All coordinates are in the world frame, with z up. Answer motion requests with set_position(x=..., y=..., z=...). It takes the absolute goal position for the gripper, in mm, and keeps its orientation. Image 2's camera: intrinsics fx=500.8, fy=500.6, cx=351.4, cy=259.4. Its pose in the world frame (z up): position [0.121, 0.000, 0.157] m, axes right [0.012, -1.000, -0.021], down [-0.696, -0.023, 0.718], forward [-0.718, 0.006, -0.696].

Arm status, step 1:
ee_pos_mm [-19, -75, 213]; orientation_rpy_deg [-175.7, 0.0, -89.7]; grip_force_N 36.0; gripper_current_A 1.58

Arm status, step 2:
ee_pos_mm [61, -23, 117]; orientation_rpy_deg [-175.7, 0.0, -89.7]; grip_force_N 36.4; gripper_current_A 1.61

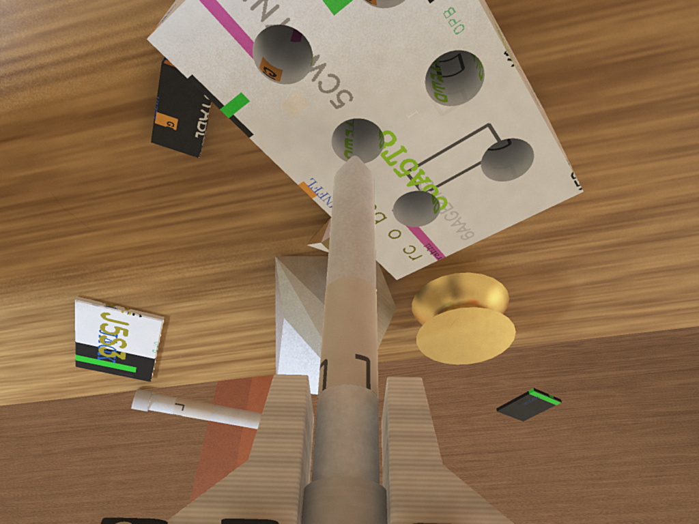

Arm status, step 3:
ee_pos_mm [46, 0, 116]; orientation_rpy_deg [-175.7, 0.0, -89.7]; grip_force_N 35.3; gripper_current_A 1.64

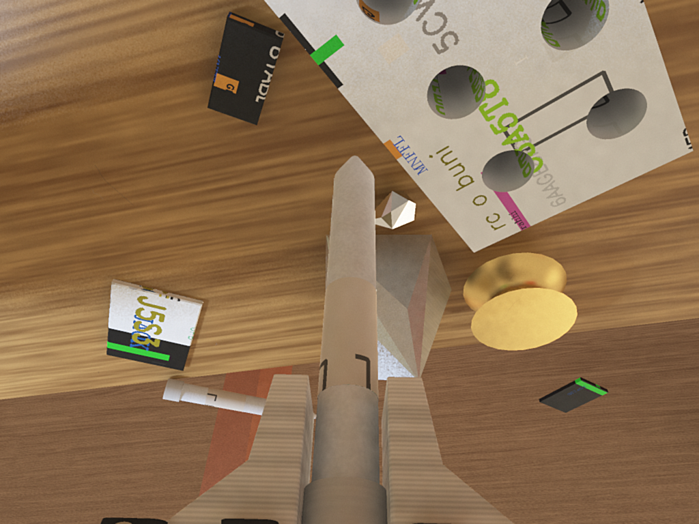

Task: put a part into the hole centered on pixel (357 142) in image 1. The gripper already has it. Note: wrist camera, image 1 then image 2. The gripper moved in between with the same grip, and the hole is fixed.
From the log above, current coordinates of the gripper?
[46, 0, 116]

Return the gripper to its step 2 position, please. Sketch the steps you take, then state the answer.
Now at [46, 0, 116]
Move by [15, -23, 1]
x: 46 + 15 = 61
y: 0 - 23 = -23
z: 116 + 1 = 117
=> set_position(x=61, y=-23, z=117)

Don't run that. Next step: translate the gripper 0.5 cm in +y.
set_position(x=46, y=5, z=116)
